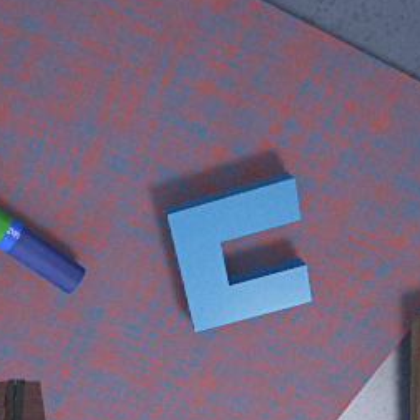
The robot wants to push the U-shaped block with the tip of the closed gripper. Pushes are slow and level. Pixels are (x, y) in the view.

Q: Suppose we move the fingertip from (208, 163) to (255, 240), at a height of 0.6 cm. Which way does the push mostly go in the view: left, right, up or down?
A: down

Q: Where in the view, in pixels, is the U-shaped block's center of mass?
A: (232, 257)

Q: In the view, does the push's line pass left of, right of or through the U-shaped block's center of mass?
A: Right of it

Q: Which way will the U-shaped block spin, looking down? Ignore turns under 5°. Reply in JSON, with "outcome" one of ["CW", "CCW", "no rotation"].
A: {"outcome": "CW"}
